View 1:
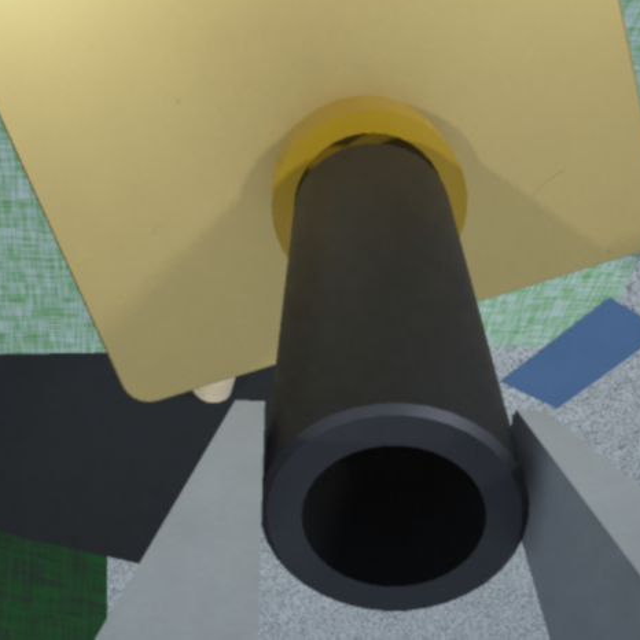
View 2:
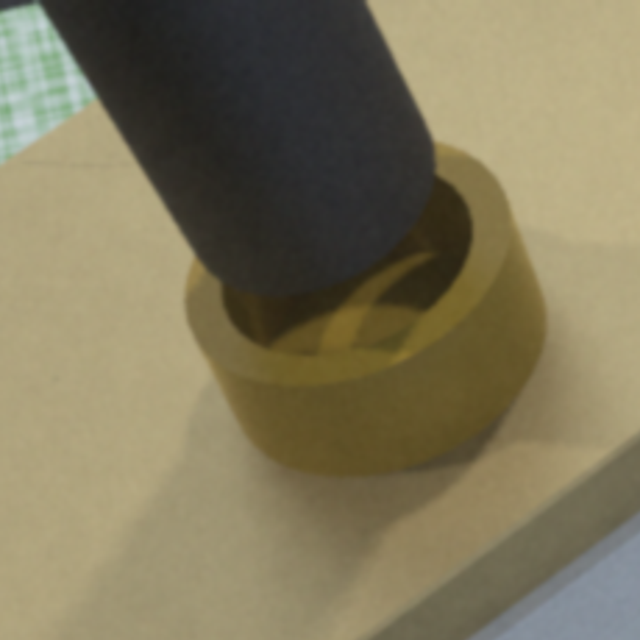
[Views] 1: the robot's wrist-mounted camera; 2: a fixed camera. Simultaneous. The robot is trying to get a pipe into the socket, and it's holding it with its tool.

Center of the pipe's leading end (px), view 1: (371, 218)
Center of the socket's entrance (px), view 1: (369, 207)
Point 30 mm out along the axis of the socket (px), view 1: (384, 258)
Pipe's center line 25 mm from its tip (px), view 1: (375, 277)
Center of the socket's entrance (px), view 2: (346, 257)
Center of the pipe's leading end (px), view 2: (310, 188)
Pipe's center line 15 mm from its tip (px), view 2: (262, 101)
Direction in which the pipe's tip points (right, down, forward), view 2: [0.28, 0.48, 0.83]
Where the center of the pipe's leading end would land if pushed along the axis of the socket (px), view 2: (339, 254)
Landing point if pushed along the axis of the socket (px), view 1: (366, 202)
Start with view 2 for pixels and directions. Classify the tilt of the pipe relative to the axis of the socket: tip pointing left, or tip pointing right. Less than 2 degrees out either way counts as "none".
Right
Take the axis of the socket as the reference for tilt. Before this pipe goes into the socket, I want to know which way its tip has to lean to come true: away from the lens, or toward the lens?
Toward the lens
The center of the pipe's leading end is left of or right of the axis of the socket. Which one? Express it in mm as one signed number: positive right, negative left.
-0.5
